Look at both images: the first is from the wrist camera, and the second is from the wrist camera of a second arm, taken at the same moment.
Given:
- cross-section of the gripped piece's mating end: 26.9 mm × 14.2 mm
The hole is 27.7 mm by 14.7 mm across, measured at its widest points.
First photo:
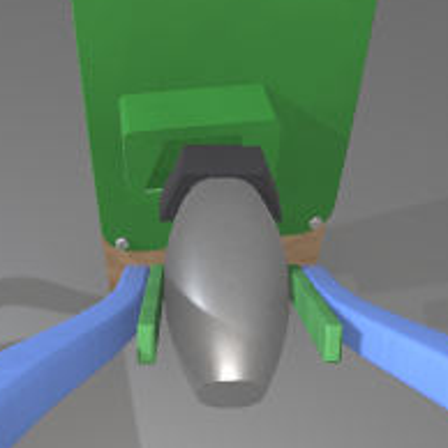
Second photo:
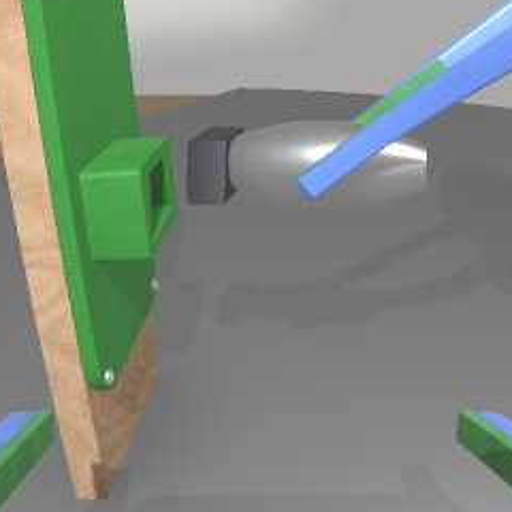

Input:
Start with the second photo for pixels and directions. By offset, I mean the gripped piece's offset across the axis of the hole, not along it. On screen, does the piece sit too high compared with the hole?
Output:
Yes
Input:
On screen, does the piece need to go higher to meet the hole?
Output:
No
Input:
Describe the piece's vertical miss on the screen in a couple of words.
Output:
Too far up
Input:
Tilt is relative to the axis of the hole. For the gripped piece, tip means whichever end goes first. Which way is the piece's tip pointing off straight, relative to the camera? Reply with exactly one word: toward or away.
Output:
away
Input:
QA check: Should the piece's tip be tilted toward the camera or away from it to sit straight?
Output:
The tip should be tilted 8° toward the camera.
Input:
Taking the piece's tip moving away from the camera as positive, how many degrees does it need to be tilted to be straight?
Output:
-8°
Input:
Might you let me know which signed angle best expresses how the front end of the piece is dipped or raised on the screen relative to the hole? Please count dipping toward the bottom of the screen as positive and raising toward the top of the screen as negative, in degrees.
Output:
-3°
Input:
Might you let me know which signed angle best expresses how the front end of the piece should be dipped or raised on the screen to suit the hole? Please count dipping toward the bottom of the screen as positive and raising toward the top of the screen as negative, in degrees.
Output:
+3°
